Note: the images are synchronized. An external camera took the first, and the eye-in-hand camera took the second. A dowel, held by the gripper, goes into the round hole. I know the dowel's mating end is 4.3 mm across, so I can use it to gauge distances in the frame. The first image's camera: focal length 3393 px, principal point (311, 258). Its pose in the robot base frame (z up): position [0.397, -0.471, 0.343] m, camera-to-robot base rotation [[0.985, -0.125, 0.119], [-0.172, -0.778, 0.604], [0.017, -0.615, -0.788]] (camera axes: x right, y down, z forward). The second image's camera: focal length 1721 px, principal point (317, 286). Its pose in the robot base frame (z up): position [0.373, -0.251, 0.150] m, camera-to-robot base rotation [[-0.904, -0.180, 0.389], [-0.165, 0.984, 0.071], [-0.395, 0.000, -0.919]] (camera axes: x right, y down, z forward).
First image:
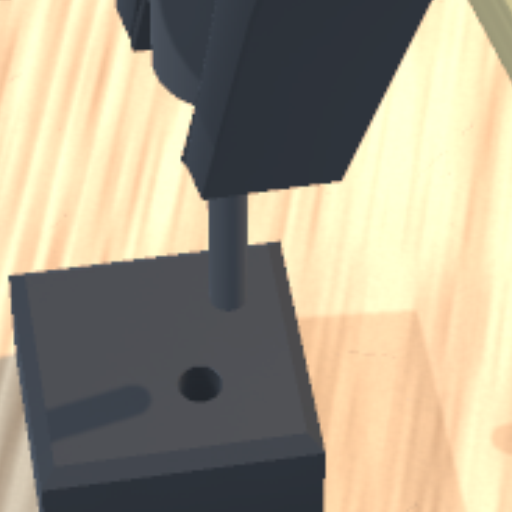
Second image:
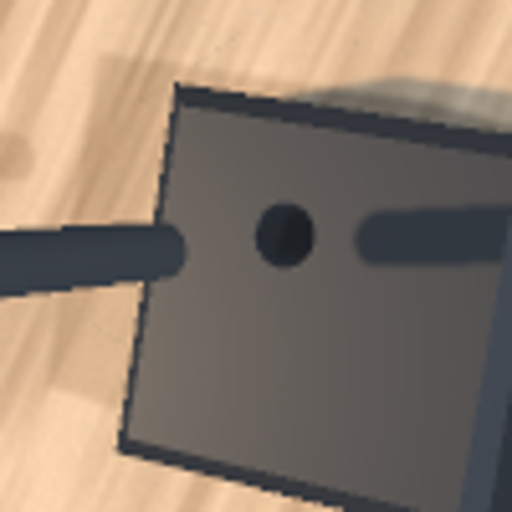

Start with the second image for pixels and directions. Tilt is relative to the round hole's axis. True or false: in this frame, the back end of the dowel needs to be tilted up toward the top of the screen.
True
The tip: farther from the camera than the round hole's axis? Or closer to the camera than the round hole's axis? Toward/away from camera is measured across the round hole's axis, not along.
Farther
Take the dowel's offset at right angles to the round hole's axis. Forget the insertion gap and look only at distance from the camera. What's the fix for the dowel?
Move it toward the camera.
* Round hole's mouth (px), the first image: (200, 383)
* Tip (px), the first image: (228, 296)
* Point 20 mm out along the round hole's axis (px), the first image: (198, 277)
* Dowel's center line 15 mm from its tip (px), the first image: (227, 206)
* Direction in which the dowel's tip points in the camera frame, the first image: [-0.01, 0.66, 0.75]
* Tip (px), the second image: (161, 250)
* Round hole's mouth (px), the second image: (284, 235)
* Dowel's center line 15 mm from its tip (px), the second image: (46, 260)
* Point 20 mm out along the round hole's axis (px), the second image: (163, 227)
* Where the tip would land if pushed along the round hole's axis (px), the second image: (239, 253)
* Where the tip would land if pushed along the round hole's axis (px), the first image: (228, 364)
